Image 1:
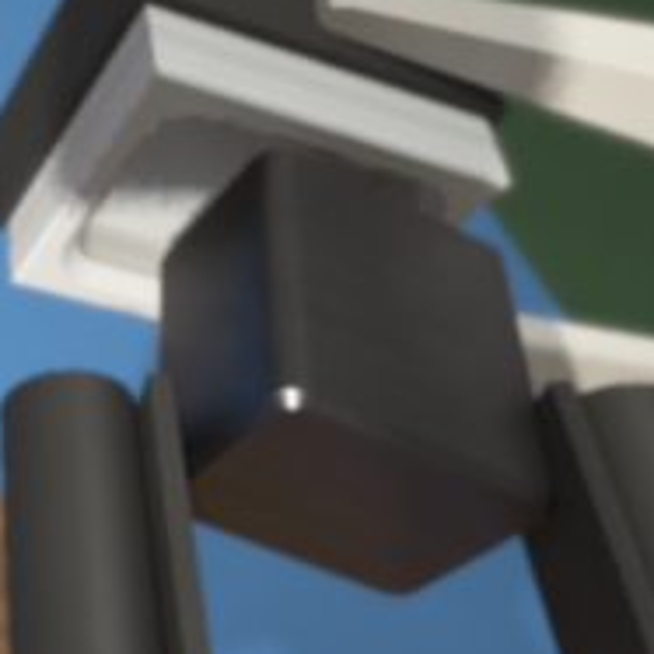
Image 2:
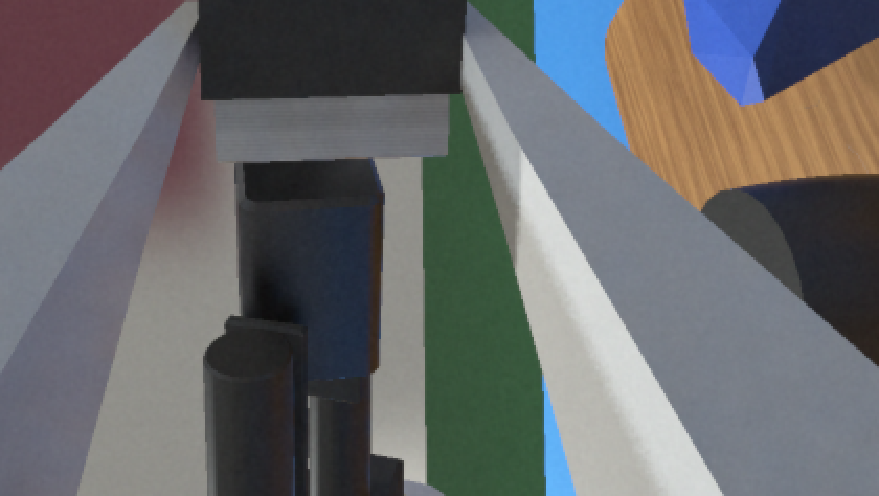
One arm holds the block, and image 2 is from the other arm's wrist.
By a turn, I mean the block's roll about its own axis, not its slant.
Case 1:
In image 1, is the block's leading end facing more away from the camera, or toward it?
away
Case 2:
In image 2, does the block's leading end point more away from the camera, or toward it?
toward
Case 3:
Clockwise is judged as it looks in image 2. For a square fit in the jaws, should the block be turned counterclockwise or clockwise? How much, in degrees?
clockwise, 22.1°
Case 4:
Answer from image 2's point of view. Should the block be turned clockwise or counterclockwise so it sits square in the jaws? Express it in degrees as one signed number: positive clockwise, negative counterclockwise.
22.1
